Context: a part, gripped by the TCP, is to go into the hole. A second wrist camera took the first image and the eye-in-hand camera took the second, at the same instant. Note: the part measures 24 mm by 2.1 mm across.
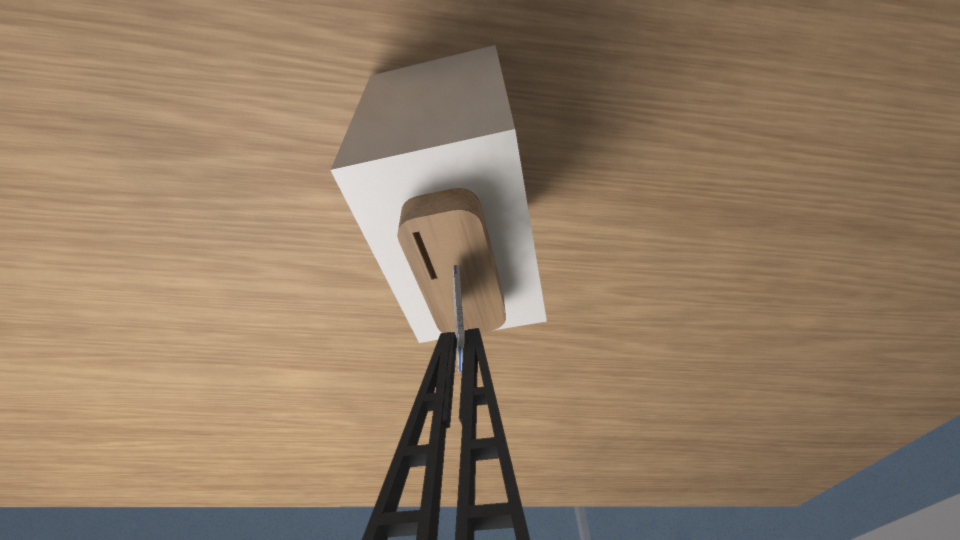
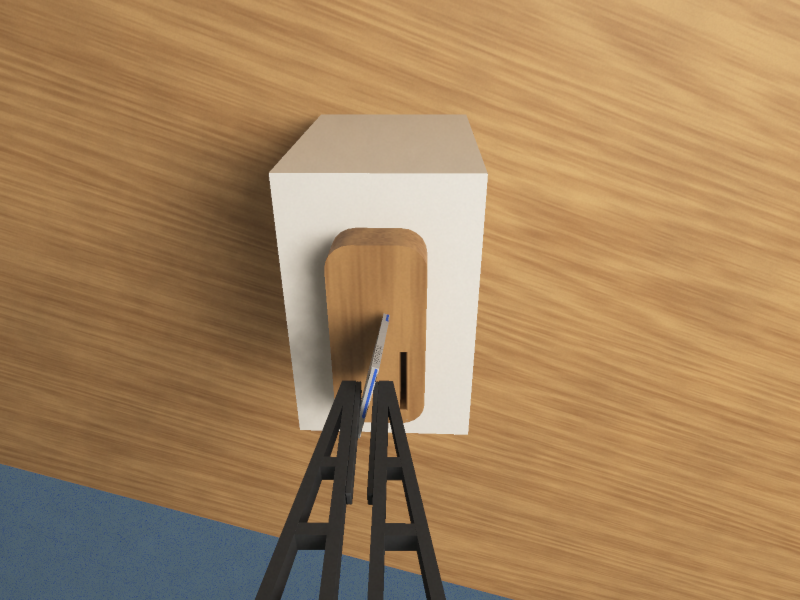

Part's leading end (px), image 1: (456, 285)
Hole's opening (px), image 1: (425, 256)
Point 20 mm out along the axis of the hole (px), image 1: (422, 294)
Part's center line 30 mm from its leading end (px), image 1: (460, 349)
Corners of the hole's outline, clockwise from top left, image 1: (412, 233), (419, 231), (437, 278), (431, 279)
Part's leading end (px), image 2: (378, 345)
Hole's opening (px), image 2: (403, 382)
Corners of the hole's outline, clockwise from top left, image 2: (399, 352), (406, 352), (406, 410), (399, 409)
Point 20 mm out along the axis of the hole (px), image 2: (400, 421)
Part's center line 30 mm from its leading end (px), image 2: (366, 400)
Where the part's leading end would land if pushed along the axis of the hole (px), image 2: (378, 342)
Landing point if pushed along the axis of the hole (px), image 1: (456, 282)

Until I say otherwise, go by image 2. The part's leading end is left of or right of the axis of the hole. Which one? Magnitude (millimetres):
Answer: Left, 9 mm

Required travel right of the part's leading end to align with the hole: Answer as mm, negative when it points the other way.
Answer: +9

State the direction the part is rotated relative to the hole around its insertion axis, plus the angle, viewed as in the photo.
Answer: clockwise, 14°

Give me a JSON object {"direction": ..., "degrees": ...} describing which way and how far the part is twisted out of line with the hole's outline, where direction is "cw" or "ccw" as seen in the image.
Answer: {"direction": "cw", "degrees": 14}

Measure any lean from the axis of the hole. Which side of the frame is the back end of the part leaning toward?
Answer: Left

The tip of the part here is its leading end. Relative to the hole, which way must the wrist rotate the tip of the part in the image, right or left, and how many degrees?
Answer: Left, 2 degrees

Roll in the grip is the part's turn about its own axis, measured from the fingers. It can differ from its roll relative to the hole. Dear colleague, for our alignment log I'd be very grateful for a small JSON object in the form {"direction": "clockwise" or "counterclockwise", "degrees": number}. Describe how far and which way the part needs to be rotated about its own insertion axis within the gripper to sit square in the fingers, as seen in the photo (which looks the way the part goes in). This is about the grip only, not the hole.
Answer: {"direction": "counterclockwise", "degrees": 14}

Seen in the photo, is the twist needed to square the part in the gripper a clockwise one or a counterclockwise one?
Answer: It's a counterclockwise twist.

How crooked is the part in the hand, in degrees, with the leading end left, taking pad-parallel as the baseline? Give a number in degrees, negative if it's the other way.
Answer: -4

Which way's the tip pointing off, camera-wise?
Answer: Away from the camera.

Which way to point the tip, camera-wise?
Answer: Toward the camera.

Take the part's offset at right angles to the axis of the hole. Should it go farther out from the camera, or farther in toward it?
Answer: Farther out from the camera, 15 mm.

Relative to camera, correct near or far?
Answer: Far

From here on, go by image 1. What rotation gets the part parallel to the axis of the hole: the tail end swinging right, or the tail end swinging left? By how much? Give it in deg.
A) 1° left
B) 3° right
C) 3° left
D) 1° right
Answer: C
